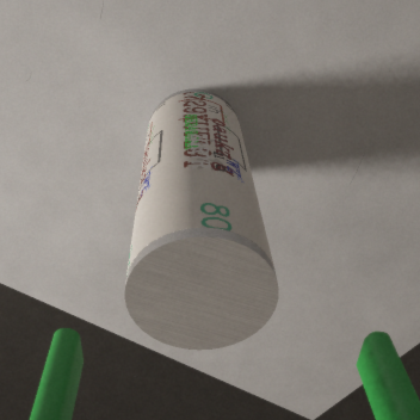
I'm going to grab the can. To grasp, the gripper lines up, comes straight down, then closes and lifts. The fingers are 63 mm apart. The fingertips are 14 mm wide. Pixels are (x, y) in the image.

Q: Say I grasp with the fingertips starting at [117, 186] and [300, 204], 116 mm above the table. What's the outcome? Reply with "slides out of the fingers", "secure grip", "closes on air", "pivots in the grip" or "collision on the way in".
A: slides out of the fingers
